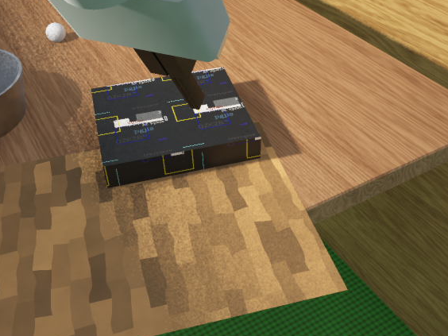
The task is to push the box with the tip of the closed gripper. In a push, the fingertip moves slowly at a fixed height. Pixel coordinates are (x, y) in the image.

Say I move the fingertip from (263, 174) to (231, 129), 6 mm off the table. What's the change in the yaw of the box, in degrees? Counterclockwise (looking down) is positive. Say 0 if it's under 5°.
21
